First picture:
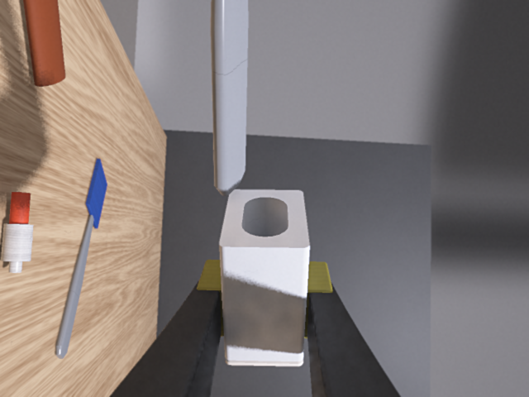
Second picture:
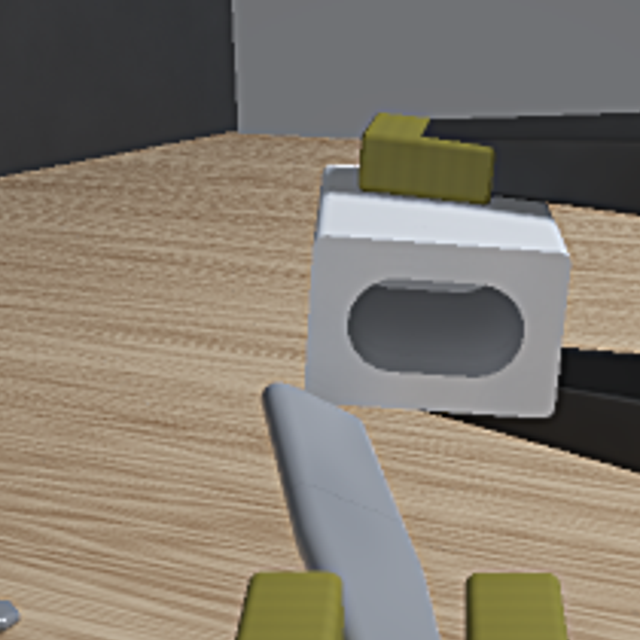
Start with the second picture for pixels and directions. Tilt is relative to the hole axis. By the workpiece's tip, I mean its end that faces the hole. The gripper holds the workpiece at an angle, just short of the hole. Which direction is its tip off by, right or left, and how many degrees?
Left, 8 degrees

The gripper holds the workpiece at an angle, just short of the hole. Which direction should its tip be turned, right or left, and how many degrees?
Right, 8 degrees

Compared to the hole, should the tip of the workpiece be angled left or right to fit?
Right.

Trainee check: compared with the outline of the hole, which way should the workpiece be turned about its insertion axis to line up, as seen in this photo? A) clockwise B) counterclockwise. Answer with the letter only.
B

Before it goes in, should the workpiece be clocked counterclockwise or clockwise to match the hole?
counterclockwise

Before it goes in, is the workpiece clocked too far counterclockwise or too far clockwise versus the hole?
clockwise

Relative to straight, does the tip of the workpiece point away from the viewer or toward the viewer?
away

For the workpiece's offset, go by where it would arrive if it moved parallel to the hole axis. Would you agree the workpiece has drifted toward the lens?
No

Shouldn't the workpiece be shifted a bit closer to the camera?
Yes

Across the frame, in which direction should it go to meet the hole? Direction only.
right

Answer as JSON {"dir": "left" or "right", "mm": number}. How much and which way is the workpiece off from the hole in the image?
{"dir": "left", "mm": 15.2}
